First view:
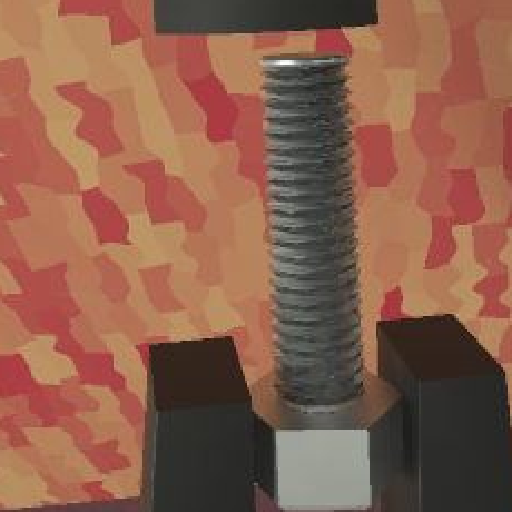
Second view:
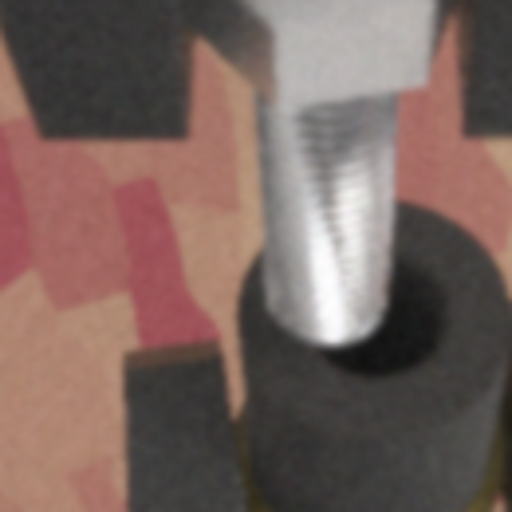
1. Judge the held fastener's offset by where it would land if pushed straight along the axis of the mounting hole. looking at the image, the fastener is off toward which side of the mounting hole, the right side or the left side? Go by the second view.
the left side
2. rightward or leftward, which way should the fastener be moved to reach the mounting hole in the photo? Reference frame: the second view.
rightward
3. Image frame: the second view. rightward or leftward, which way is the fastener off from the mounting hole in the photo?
leftward
